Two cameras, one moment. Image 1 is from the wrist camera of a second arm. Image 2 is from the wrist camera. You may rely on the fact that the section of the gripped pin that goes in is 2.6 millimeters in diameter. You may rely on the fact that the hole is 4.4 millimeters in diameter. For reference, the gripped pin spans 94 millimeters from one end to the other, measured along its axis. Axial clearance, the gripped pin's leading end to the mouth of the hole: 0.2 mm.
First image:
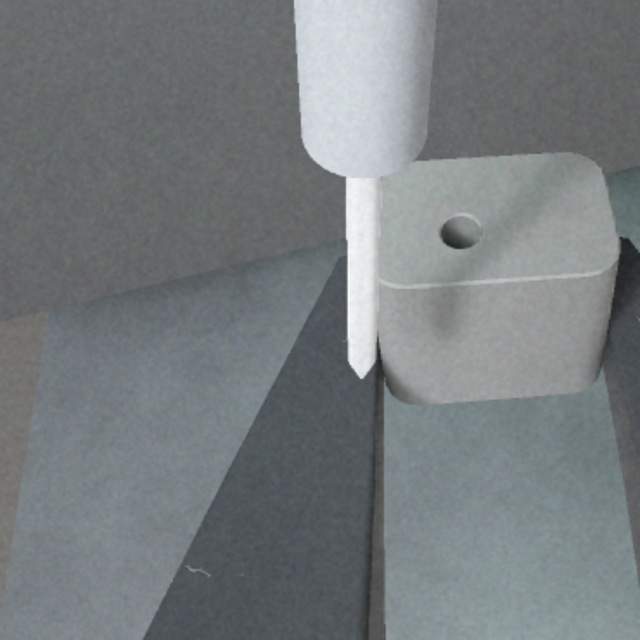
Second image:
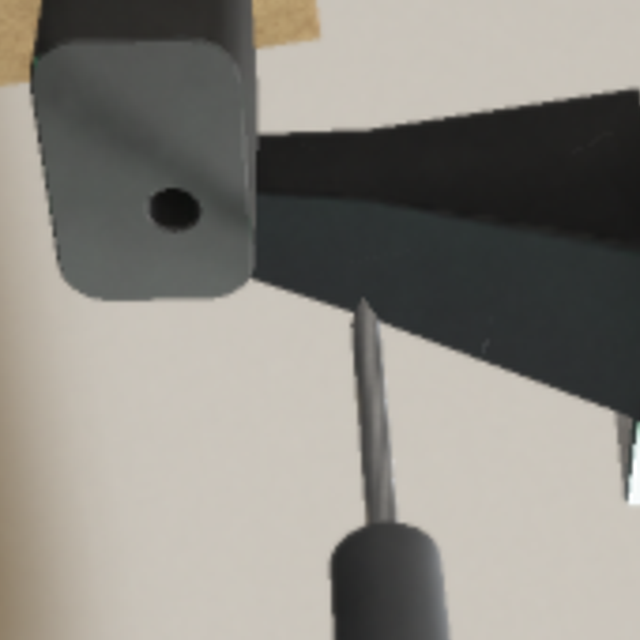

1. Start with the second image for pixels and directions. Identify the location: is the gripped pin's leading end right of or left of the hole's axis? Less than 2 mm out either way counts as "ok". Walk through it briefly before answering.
Tip at [363, 299], hole at [172, 210]
Gap along the axis ≈ 0.2 mm
Pushed straight in, it lands at [363, 298]
Its miss has a component of 191.6 px right
Scale that way ≈ 11.15 px/mm
Offset = 191.6 / 11.15 = 17.2 mm
So: right

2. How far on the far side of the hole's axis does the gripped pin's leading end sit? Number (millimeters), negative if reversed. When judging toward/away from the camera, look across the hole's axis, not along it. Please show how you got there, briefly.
The second image: tip at [363, 299], hole at [172, 210]
The first image: tip at [361, 376], hole at [460, 230]
Let g be the gap along the axis, d the offset away from the second image's camera, and s the offset to the right in the second image
s ≈ 17.2 mm
In the second image it looks 6.6 mm out along the axis: 0.61 g + 0.79 d - 0.06 s = 6.6
In the first image it looks -10.1 mm across the axis (right is positive): -1.0 d - 0.03 s = -10.1
Solving: g = 0.1 mm, d = 9.6 mm
So: 9.6

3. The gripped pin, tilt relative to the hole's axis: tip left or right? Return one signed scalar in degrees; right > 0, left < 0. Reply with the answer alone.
-1

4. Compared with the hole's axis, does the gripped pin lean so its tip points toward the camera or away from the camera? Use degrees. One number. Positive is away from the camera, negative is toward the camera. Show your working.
If it were straight, the gripped pin would be seen about 40° from end-on
It's seen about 34° from end-on
Its tail end leans 40 - 34 = 6° toward the camera, so its tip points away from the camera
So: 6
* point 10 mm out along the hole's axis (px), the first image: [458, 172]
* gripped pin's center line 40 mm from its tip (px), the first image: [365, 94]
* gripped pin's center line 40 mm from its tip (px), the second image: [388, 594]
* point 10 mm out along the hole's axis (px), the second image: [167, 283]
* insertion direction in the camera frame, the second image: [-0.05, -0.71, 0.70]
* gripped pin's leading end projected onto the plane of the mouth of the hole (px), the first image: [362, 377]
